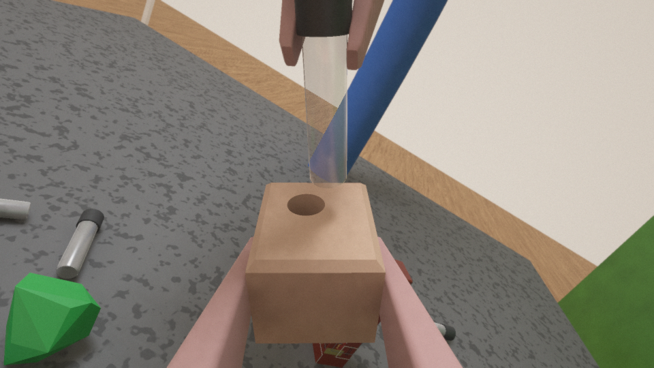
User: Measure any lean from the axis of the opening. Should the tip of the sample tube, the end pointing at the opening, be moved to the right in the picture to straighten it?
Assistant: No
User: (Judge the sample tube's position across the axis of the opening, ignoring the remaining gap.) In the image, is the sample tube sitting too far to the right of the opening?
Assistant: Yes
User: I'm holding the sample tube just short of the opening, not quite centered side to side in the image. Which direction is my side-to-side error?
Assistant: Rightward.
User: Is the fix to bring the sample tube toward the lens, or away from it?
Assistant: Away from the lens, 1.5 mm.
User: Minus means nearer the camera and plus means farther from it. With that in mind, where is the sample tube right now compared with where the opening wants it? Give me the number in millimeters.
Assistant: -1.5 mm
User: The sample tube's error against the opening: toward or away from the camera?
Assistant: Toward
